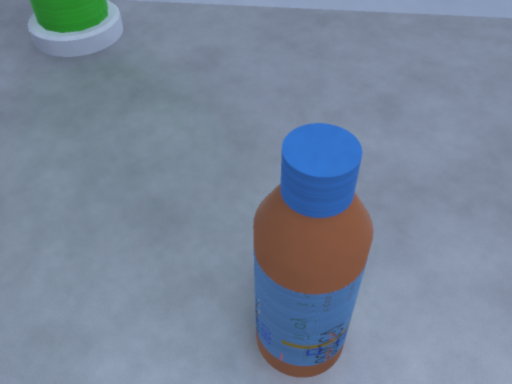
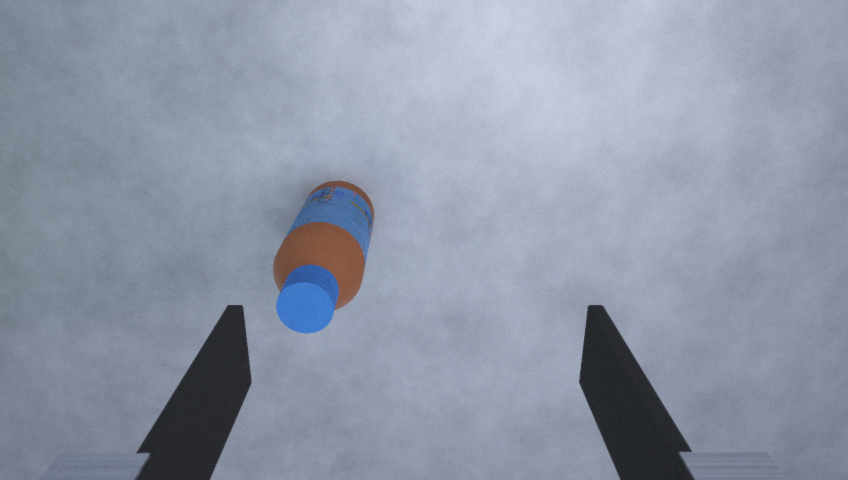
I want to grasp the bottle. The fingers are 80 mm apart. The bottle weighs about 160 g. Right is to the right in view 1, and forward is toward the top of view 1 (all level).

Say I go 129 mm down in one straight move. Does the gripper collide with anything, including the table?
No
